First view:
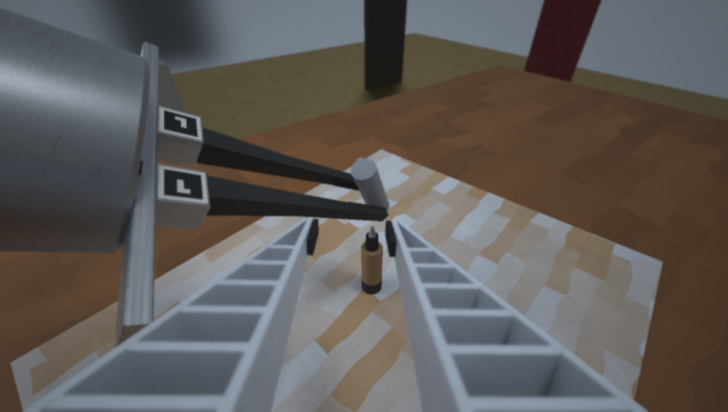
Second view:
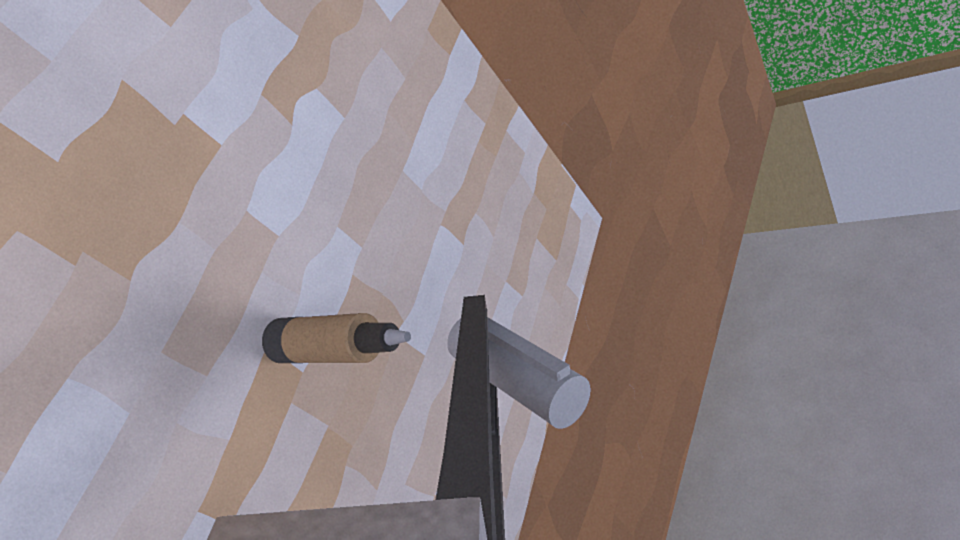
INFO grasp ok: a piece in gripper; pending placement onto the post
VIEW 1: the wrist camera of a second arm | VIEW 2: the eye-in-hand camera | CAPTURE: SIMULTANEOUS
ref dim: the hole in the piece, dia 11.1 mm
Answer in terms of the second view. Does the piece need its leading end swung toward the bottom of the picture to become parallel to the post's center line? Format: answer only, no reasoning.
yes

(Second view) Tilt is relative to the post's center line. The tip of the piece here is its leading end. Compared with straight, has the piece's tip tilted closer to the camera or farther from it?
Farther from the camera.

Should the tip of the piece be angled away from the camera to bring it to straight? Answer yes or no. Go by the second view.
no

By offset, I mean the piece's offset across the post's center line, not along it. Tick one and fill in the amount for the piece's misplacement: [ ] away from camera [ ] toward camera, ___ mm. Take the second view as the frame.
Away from camera, 4.1 mm
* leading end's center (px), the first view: (378, 206)
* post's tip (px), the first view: (372, 227)
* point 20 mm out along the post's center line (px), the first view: (372, 203)
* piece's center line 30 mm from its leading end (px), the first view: (367, 179)
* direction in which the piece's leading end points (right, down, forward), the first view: [0.24, 0.49, 0.84]
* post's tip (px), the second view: (407, 336)
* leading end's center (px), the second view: (466, 336)
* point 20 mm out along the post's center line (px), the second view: (460, 334)
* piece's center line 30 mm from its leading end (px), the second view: (541, 384)
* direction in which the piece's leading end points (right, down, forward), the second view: [-0.62, -0.32, 0.72]
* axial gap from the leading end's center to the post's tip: 18.6 mm
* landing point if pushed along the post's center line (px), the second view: (417, 337)
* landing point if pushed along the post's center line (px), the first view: (378, 228)
